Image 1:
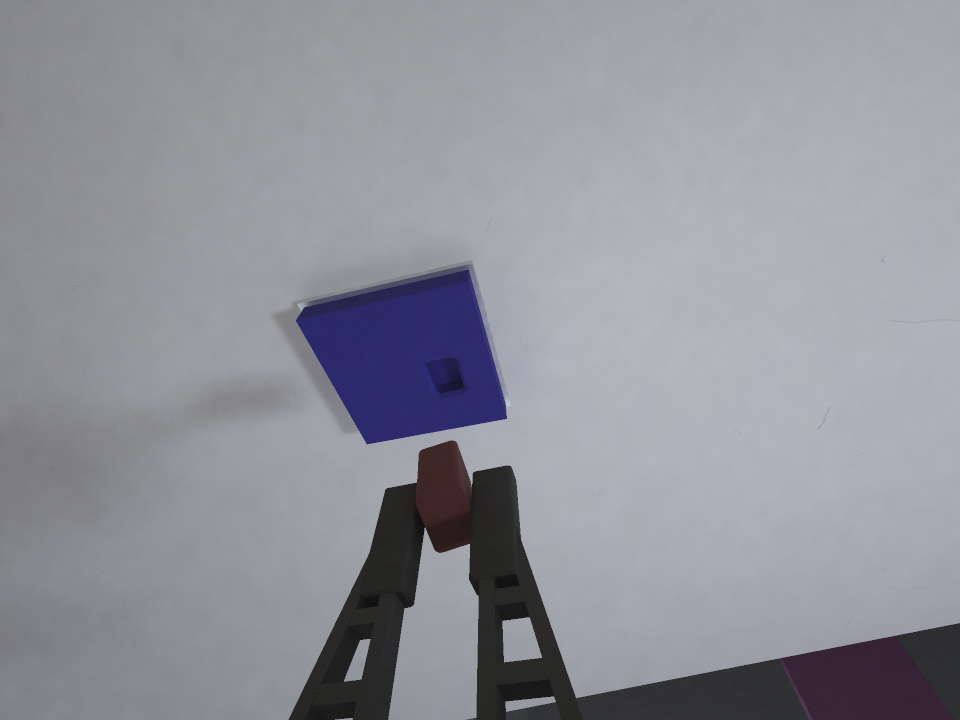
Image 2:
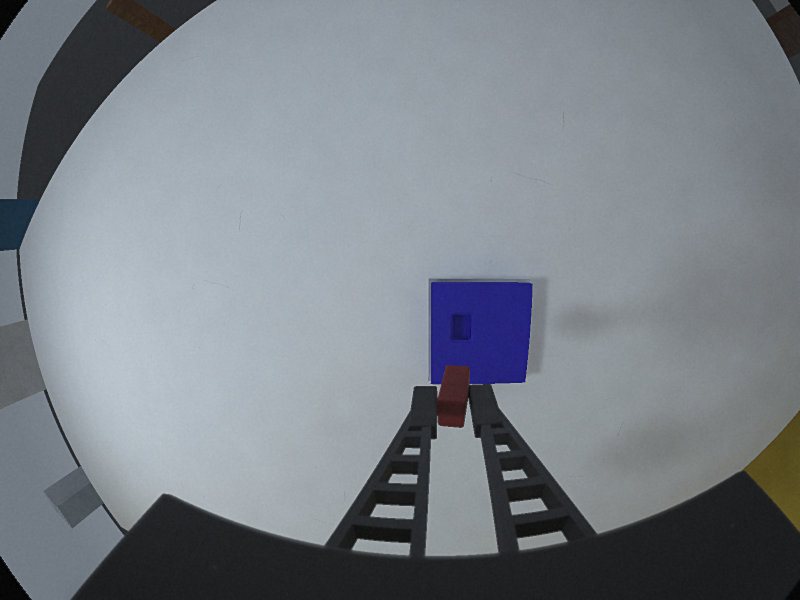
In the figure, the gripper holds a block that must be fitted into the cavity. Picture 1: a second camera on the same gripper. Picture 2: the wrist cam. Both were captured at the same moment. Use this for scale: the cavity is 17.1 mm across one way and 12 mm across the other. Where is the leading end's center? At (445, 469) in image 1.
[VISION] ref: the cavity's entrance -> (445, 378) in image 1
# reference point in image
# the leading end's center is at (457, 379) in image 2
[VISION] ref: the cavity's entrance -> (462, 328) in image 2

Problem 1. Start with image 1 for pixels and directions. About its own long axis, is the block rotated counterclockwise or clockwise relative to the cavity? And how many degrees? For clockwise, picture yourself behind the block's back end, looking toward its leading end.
Counterclockwise, 2°

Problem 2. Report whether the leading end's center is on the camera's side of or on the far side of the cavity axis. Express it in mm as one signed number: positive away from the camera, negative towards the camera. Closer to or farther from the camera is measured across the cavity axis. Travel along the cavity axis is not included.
-12.2

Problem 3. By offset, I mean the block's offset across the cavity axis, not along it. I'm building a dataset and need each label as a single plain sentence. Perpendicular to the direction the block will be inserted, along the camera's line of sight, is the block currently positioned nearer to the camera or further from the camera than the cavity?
It is positioned nearer to the camera.

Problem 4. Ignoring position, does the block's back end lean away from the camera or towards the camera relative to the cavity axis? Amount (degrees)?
Towards, 20°

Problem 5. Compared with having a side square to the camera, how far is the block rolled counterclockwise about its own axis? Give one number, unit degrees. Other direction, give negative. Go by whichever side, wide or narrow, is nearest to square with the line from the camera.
15

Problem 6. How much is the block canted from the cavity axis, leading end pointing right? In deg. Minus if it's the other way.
-3

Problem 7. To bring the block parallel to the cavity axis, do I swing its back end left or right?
Left
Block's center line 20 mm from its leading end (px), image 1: (447, 513)
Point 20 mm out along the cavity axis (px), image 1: (442, 411)
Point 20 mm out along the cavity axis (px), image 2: (465, 336)
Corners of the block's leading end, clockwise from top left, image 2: (445, 364), (470, 366), (469, 392), (446, 390)
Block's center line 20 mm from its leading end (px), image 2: (451, 409)
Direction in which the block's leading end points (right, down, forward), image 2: [0.25, -0.43, 0.87]
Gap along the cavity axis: 56.6 mm
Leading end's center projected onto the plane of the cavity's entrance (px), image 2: (452, 344)
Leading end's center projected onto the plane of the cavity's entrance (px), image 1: (452, 354)

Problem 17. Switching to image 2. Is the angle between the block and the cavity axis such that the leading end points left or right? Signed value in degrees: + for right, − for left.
14

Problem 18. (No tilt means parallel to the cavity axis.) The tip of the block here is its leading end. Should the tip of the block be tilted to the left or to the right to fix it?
The tip should be tilted to the left.
